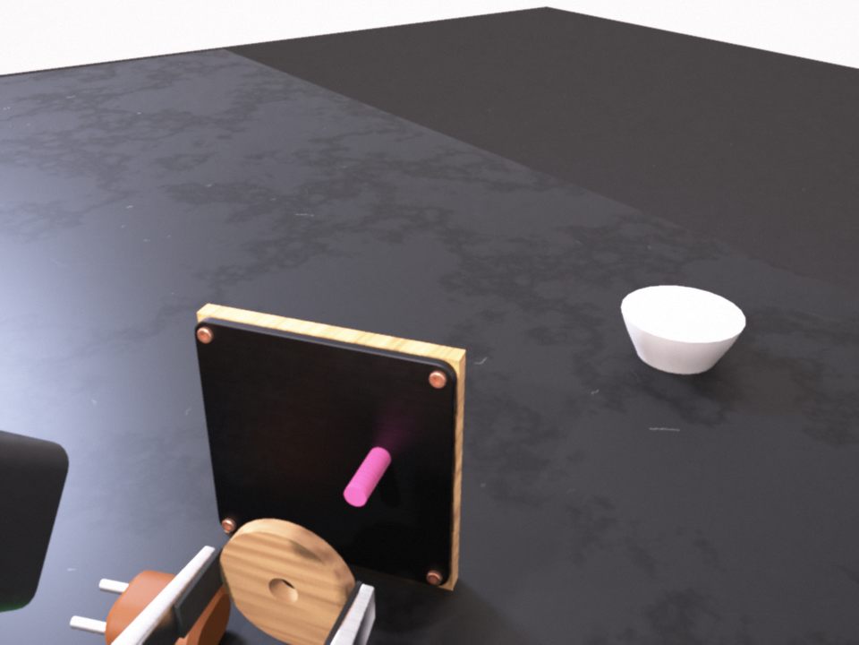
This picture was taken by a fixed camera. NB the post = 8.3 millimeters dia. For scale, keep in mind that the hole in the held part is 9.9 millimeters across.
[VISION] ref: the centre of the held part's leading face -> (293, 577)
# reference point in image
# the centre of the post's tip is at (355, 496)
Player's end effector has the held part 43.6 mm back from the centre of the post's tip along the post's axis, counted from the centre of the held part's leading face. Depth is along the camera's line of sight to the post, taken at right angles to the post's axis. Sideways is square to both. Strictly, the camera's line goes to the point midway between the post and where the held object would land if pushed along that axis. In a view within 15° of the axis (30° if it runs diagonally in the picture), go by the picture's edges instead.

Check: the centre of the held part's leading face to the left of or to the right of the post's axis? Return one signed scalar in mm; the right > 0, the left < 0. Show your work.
Leading end at (293, 577), post at (355, 496)
Gap along the axis ≈ 43.6 mm
Pushed straight on, it lands at (349, 490)
Its miss has a component of 7.6 px to the left
Scale that way ≈ 2.88 px/mm
Offset = 7.6 / 2.88 = 2.6 mm
=> -2.6
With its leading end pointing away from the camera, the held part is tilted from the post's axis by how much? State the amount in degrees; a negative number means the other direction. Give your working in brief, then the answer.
Leading end at (293, 577)
10 mm back along its center line: (276, 599)
If it were straight, that would be at (278, 600)
The difference has a component of 0.4 px further from the camera
At about 2.16 px/mm, that's 0.4 / 2.16 = 0.2 mm
Its back end leans asin(0.2 / 10) = 1° that way, so its leading end points nearer to the camera
=> -1
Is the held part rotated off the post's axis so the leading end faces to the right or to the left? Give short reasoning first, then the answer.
Leading end at (293, 577)
10 mm back along its center line: (276, 599)
If it were straight, that would be at (278, 600)
The difference has a component of 1.2 px to the left
At about 3.37 px/mm, that's 1.2 / 3.37 = 0.4 mm
Its back end leans asin(0.4 / 10) = 2° that way, so its leading end points to the right
=> Right
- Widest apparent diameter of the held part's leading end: 144 px
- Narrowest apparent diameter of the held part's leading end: 92 px
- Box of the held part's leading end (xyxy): [230, 518, 358, 632]
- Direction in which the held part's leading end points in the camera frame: [0.36, -0.44, 0.82]
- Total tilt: 2 degrees
